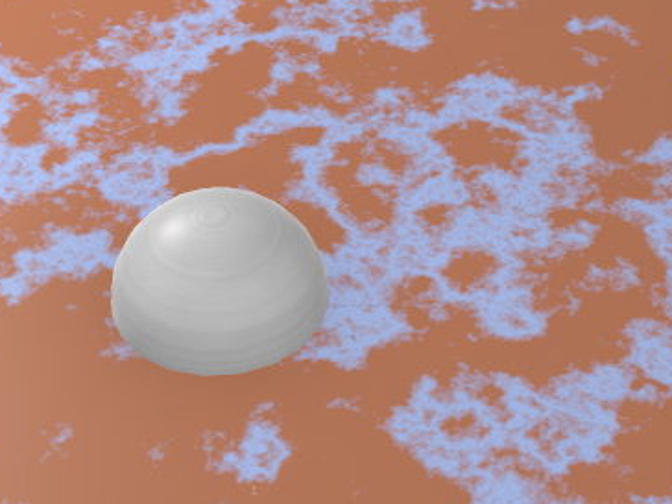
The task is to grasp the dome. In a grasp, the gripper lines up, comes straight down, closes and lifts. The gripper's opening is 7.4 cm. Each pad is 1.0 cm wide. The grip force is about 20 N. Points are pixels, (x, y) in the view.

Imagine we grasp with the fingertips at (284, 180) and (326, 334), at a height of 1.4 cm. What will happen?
It slips out as the fingers close.
